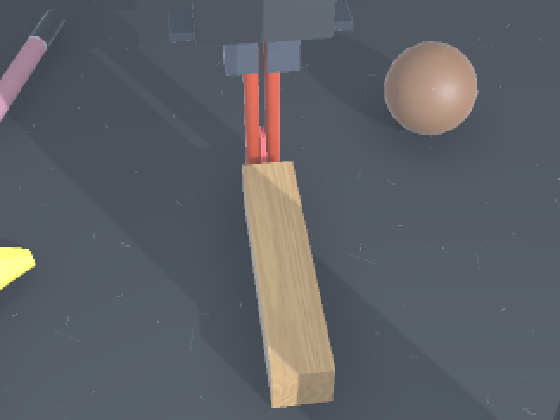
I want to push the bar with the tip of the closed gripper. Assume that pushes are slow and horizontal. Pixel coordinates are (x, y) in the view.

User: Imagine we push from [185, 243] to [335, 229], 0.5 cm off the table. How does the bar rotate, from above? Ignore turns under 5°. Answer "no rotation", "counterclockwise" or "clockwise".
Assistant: clockwise

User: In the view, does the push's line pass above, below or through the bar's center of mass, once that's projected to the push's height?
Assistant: Above it

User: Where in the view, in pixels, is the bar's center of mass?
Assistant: [283, 272]

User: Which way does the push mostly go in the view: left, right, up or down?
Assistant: right
